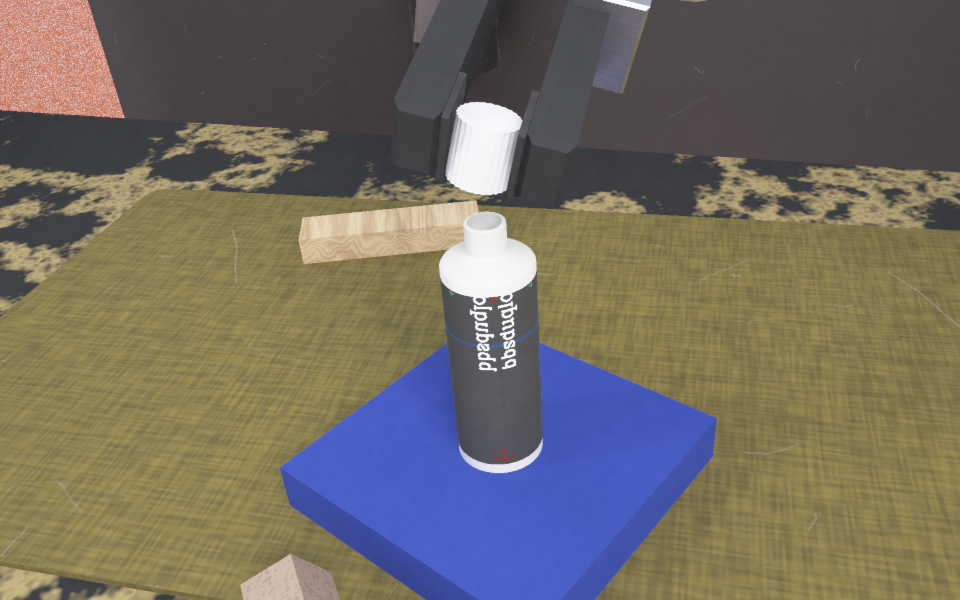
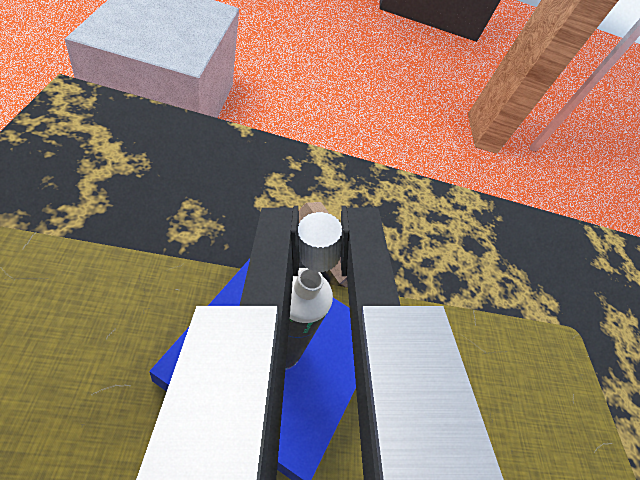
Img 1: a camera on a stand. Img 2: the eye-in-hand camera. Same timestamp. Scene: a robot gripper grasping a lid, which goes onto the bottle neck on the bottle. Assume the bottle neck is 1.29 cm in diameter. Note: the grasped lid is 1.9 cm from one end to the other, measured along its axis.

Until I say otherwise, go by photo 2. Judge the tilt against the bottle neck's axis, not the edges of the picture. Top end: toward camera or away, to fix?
away
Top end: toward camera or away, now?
toward
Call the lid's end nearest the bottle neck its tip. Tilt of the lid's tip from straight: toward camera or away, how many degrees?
Away, 6°
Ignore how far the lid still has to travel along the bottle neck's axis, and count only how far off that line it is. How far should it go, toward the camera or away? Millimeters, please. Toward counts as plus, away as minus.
+3 mm
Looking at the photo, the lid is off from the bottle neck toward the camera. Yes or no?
No
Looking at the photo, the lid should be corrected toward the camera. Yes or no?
Yes
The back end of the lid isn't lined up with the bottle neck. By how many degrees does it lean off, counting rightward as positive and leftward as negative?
-13°
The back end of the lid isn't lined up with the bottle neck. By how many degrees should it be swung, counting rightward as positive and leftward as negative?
+13°
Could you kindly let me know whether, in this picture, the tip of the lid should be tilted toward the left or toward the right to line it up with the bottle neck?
The tip should be tilted toward the left.
